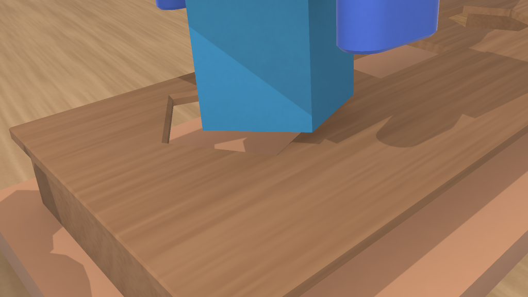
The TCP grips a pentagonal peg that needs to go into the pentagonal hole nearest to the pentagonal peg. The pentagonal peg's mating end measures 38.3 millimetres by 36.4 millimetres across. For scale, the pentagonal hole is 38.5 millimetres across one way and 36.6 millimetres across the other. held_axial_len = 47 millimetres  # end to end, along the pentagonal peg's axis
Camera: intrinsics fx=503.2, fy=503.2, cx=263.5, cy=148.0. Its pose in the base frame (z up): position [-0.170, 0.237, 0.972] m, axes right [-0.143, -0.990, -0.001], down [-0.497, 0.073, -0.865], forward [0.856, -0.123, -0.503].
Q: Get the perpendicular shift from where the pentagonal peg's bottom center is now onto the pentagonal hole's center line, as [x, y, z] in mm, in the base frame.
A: [0.1, 7.7, 0.0]
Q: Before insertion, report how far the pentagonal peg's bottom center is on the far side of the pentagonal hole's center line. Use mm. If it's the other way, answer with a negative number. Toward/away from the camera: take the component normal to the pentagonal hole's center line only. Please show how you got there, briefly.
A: Bottom at [270, 103], pentagonal hole at [239, 113]
Gap along the axis ≈ 2.1 mm
Pushed straight in, it lands at [270, 111]
Its miss has a component of 1.5 px to the far side
Scale that way ≈ 1.84 px/mm
Offset = 1.5 / 1.84 = 0.8 mm
=> 0.8
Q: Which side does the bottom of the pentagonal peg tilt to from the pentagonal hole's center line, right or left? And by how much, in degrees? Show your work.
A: Bottom at [270, 103]
20 mm back along its center line: [265, 18]
If it were straight, that would be at [271, 20]
The difference has a component of 6.2 px left
At about 4.55 px/mm, that's 6.2 / 4.55 = 1.4 mm
Its rear end leans asin(1.4 / 20) = 4° that way, so its bottom points right
=> 4 degrees right
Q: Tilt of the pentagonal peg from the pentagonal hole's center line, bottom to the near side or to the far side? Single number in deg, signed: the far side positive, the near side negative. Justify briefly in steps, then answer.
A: If it were straight, the pentagonal peg would be seen about 65° from end-on
It's seen about 69° from end-on
Its rear end leans 69 - 65 = 4° to the far side, so its bottom points to the near side
=> -4
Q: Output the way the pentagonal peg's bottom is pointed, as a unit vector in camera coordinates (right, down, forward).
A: [0.07, 0.90, 0.44]
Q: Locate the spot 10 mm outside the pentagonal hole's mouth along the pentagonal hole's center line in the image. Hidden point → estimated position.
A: [237, 73]
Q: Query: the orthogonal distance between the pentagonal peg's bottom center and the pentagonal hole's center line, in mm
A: 7.7
